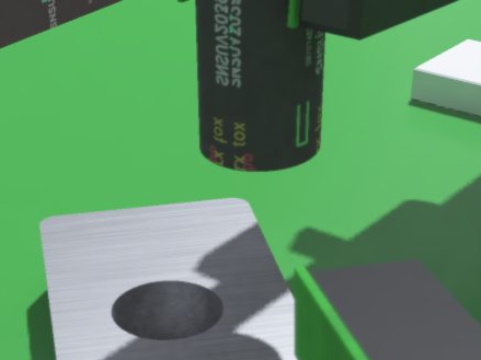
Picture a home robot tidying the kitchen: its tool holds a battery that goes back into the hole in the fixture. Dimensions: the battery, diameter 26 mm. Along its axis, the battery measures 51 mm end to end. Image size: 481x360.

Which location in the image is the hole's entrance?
[167, 309]
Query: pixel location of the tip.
[259, 146]
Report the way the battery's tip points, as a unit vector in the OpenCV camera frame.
[0.05, 0.79, 0.62]
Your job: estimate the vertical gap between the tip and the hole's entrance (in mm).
41 mm
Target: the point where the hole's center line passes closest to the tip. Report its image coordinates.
[160, 148]
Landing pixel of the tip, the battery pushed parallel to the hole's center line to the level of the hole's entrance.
[256, 308]
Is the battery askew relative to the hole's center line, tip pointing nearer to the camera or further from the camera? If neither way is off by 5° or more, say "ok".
ok
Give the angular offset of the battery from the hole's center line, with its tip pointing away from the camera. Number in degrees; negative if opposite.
0
